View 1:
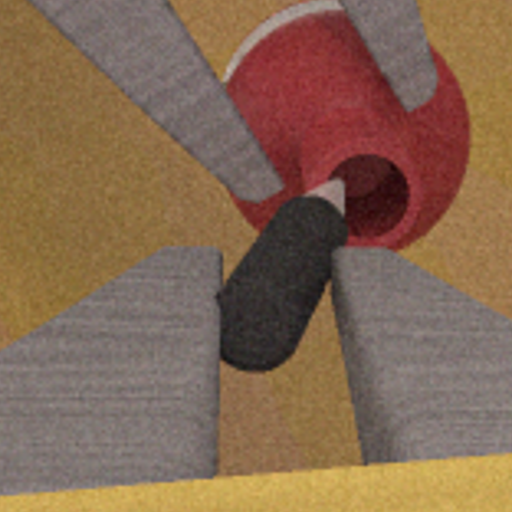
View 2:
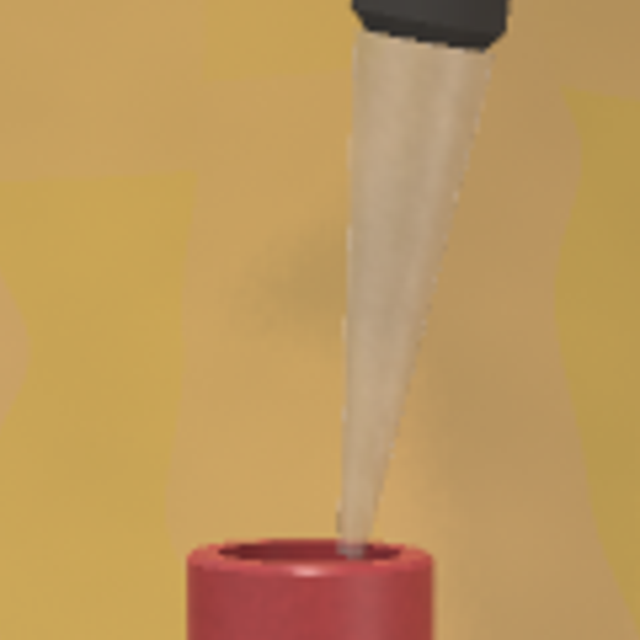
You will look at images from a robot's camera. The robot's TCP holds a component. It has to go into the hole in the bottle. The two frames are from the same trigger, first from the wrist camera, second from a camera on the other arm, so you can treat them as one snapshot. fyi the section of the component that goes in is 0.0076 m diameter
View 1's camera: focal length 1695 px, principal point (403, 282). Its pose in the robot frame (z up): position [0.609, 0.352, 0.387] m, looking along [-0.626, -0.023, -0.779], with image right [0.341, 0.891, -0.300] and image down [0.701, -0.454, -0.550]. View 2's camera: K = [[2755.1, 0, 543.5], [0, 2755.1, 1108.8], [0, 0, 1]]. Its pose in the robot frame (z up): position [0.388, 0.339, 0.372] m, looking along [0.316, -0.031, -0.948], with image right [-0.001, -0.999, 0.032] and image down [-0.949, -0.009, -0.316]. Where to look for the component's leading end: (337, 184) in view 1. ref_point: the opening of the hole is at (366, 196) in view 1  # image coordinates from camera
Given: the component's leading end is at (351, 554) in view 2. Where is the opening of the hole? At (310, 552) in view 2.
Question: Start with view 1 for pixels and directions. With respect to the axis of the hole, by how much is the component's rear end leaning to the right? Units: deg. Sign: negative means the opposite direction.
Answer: -9
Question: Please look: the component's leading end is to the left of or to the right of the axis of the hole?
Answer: Left
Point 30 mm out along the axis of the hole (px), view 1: (387, 249)
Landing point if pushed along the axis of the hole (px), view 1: (337, 183)
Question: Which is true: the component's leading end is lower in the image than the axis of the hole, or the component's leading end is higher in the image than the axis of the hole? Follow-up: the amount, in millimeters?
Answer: Higher, 2 mm
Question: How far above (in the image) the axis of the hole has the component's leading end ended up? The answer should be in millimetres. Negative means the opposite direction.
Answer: 2
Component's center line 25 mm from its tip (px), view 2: (417, 93)
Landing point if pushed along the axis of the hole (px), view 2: (351, 559)
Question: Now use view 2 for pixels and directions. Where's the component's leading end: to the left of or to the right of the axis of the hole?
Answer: Right
